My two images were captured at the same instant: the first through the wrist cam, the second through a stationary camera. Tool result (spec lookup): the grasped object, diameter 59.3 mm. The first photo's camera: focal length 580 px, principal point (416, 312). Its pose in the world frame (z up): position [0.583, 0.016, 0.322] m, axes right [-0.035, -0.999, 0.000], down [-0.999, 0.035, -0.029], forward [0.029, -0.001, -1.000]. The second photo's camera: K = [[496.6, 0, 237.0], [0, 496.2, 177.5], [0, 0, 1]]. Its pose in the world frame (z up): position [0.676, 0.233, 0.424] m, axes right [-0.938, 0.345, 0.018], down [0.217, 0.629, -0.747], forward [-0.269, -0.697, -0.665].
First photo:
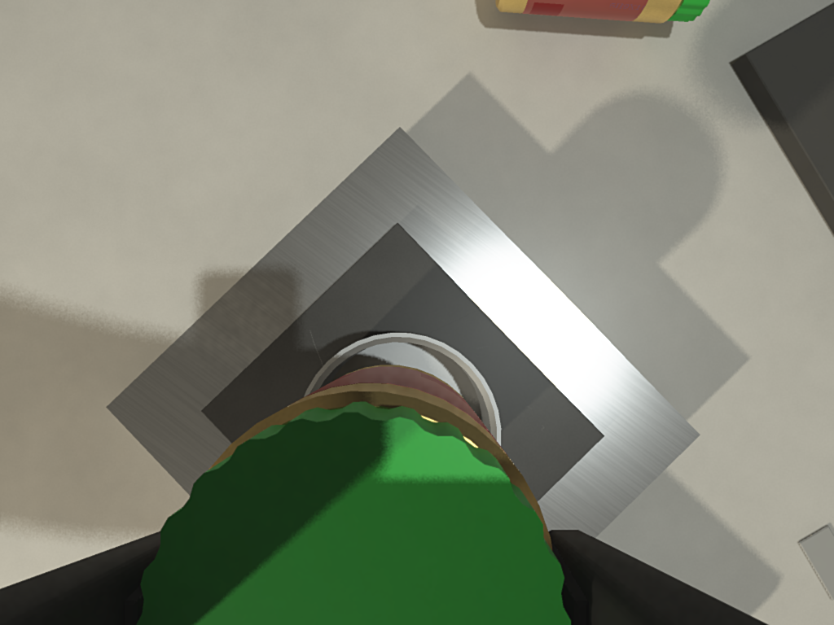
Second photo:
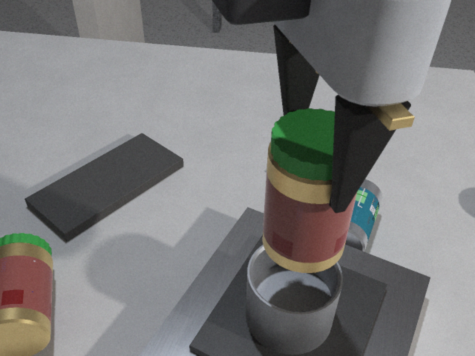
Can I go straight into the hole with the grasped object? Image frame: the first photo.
Yes. It's lined up and straight, so guide it straight in.
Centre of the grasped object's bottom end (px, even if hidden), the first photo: (389, 464)
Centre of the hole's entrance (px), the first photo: (398, 435)
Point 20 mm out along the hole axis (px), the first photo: (396, 446)
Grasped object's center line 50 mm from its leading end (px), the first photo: (377, 516)
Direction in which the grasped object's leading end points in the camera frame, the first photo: [0.00, 0.04, 1.00]
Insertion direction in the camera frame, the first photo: [0.00, 0.03, 1.00]
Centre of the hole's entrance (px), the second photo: (294, 272)
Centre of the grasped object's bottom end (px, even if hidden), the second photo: (302, 242)
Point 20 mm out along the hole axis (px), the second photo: (297, 256)
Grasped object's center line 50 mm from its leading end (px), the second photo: (309, 192)
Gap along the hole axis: 38.1 mm
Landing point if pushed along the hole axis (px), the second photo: (297, 274)
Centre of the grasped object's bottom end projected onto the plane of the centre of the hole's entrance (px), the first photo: (394, 439)
